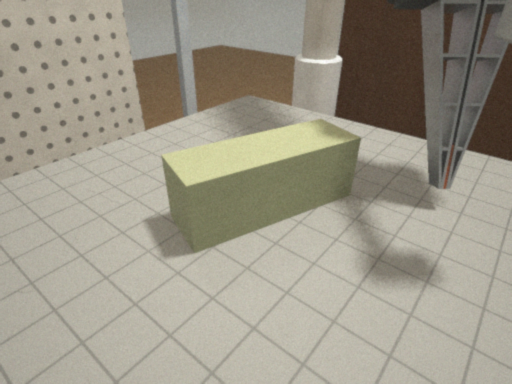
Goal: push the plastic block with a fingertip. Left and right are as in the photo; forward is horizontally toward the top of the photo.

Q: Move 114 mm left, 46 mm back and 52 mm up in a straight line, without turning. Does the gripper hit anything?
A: No.
